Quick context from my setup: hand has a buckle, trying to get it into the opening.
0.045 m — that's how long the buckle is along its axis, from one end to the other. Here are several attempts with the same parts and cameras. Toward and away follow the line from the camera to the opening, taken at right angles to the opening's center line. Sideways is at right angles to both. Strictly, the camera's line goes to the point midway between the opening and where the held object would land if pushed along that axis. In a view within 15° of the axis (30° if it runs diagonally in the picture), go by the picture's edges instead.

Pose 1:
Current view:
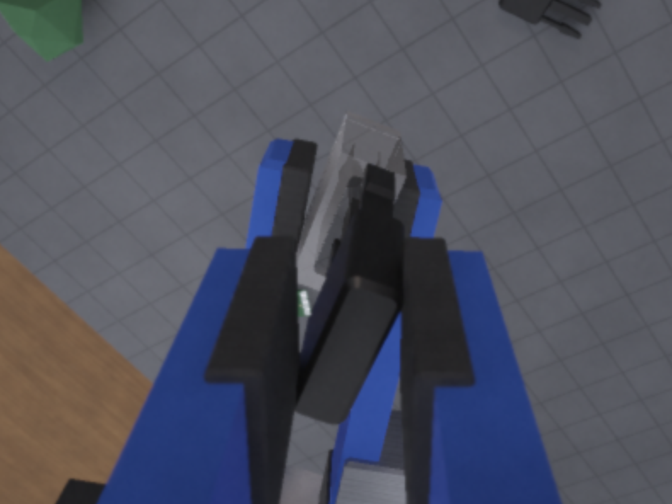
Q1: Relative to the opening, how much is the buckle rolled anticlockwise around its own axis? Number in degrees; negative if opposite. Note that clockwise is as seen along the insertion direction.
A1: 0

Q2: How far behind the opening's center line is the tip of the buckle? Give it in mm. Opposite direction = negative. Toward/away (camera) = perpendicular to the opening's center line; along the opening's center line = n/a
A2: -5.7

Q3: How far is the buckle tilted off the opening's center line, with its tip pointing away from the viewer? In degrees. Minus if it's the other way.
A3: -6

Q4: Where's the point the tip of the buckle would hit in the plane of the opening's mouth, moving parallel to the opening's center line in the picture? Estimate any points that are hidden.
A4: (362, 204)

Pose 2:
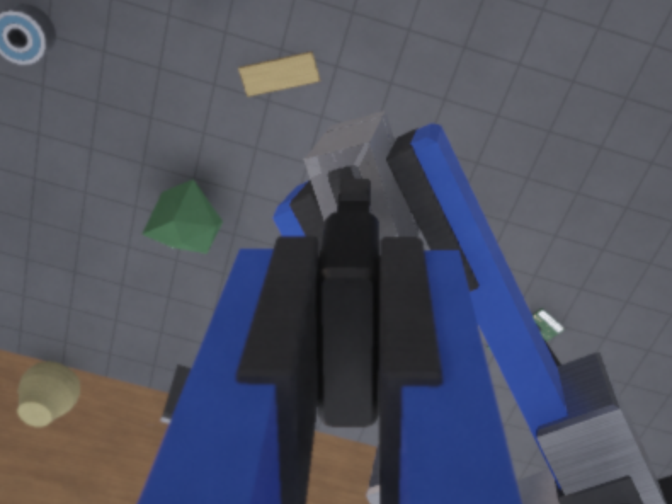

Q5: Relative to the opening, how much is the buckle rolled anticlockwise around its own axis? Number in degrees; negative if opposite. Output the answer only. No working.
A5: -17

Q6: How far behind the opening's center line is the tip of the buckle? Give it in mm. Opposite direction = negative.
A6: 0.1

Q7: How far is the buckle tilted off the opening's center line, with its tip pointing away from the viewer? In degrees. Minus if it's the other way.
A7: -1

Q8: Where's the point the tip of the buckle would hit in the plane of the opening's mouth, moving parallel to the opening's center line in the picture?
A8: (357, 221)

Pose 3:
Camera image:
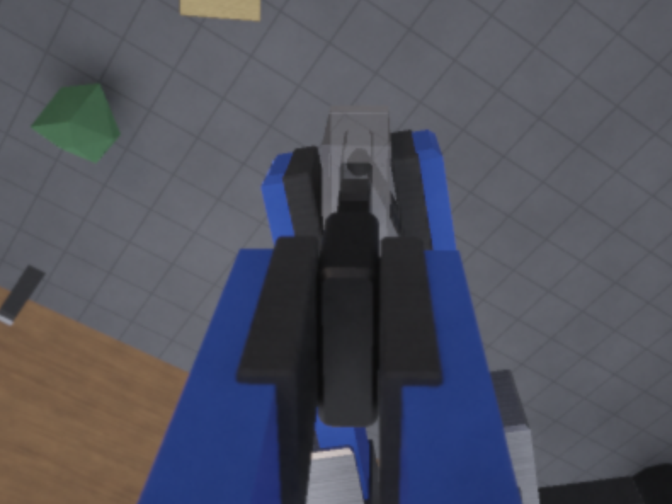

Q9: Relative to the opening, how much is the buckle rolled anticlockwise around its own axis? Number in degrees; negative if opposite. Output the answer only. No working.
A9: 0

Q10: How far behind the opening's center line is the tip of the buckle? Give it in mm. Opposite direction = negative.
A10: 0.0

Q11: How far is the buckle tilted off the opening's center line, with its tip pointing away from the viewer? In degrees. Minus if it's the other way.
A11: 0

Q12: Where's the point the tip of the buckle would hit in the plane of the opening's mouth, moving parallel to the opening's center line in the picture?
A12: (356, 215)

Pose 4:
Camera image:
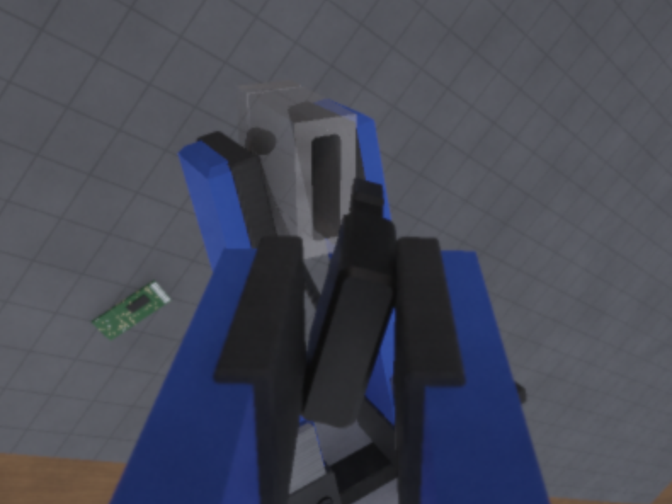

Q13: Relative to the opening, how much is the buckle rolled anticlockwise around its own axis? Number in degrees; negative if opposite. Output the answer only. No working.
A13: -15

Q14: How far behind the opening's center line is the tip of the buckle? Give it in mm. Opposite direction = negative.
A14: 3.7

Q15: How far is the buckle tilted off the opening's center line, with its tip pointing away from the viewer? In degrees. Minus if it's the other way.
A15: 24

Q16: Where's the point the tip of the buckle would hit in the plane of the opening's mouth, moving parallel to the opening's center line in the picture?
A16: (330, 207)
